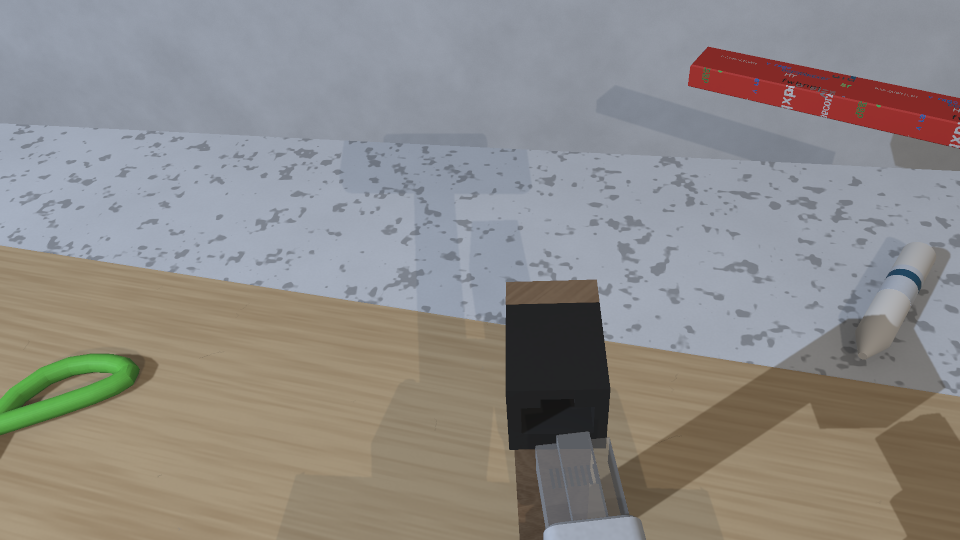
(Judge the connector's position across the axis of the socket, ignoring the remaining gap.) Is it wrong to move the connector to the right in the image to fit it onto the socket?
Yes

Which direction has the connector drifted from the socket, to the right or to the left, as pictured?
It has drifted to the right.

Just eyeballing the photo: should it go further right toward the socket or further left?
It should go further left.

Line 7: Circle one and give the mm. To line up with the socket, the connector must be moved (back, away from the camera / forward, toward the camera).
Back, away from the camera, 2.0 mm

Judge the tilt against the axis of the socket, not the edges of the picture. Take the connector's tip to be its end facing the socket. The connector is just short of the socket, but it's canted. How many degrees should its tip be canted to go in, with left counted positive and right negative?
-7°

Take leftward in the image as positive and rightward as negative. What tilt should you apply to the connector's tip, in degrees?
-7°
